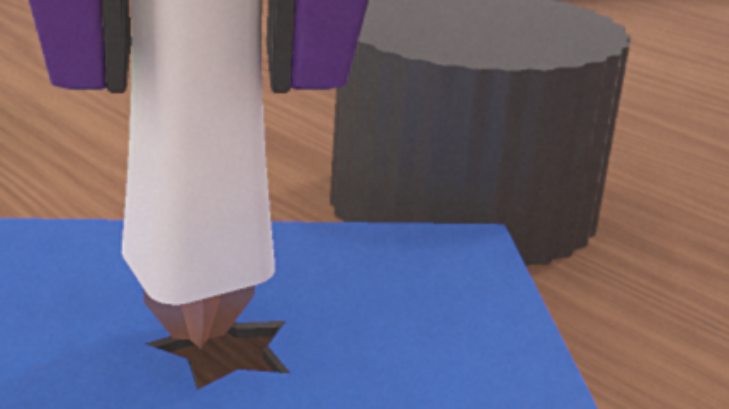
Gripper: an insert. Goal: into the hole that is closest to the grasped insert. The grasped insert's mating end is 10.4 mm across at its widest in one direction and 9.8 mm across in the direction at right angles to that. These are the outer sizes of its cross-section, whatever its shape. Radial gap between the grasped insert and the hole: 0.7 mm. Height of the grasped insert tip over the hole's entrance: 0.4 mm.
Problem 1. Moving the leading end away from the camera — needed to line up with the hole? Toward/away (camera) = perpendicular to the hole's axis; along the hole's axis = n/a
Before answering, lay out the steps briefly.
Leading end at (197, 331), hole at (224, 345)
Gap along the axis ≈ 0.4 mm
Pushed straight in, it lands at (197, 335)
Its miss has a component of 9.6 px away from the camera
Scale that way ≈ 5.78 px/mm
Offset = 9.6 / 5.78 = 1.7 mm
Final answer: no
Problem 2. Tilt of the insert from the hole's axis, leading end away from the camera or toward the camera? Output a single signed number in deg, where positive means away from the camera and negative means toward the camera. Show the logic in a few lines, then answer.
If it were straight, the insert would be seen about 57° from end-on
It's seen about 51° from end-on
Its tail end leans 57 - 51 = 6° toward the camera, so its leading end points away from the camera
Final answer: 6
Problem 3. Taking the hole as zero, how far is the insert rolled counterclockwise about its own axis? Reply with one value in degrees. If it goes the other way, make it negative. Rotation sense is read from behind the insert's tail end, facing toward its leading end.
25
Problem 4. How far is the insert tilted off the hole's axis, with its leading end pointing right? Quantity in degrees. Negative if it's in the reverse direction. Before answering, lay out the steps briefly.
Leading end at (197, 331)
30 mm back along its center line: (196, 46)
If it were straight, that would be at (197, 33)
The difference has a component of 1.2 px left
At about 11.93 px/mm, that's 1.2 / 11.93 = 0.1 mm
Its tail end leans asin(0.1 / 30) = 0° that way
Final answer: 0
